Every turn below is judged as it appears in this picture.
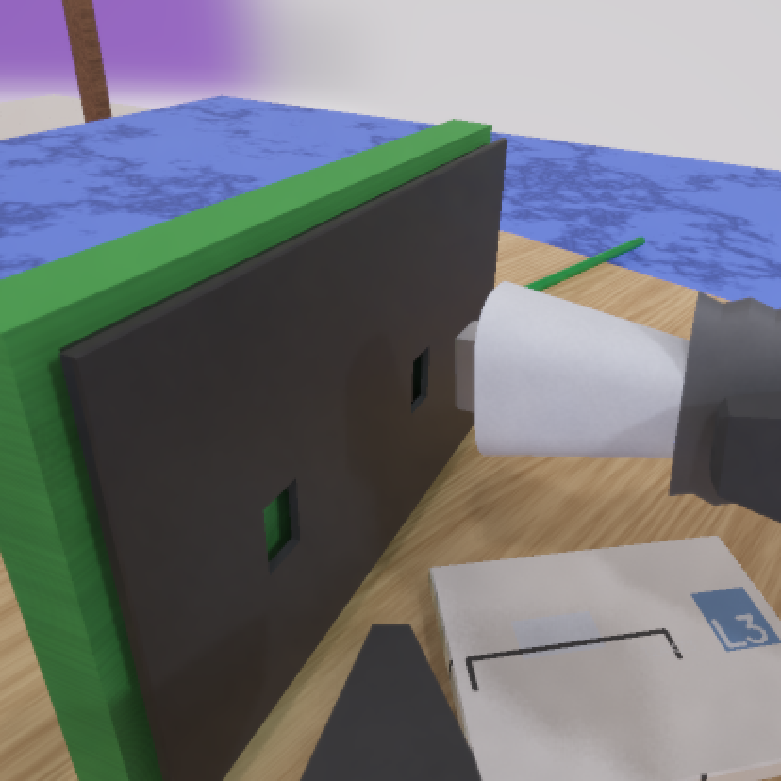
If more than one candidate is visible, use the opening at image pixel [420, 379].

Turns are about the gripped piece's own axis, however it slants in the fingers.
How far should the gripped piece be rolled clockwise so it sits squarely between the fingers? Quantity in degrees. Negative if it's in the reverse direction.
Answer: -2
